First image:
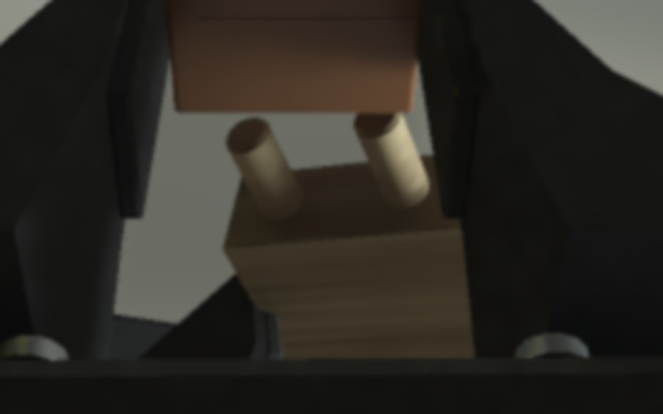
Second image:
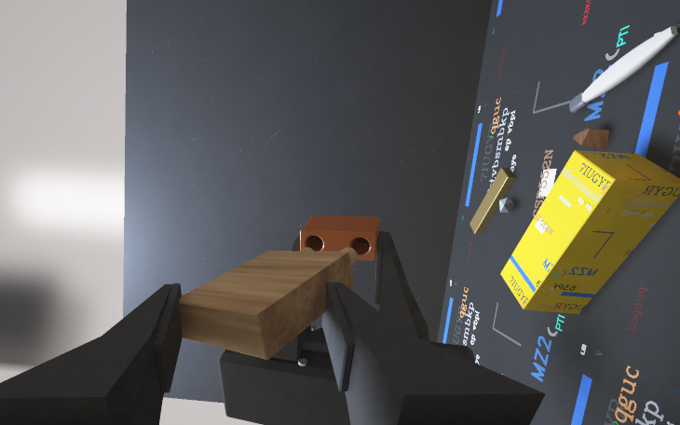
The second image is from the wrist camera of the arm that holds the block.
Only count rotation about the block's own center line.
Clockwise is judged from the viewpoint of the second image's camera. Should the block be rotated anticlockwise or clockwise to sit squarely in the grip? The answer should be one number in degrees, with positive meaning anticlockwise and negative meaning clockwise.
-14

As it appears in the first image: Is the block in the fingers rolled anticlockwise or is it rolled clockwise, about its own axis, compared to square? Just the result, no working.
clockwise

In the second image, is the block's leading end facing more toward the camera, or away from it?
away
